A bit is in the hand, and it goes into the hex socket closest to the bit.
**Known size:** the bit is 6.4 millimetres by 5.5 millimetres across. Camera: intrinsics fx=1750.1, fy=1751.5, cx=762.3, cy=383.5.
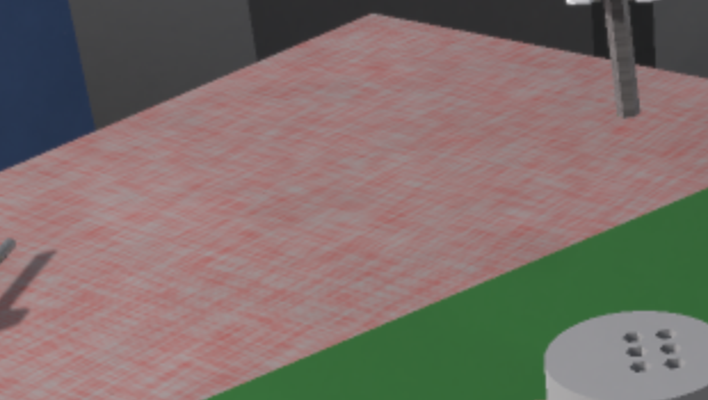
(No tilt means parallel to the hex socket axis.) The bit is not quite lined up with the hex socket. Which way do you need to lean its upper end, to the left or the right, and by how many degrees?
To the right, 4°
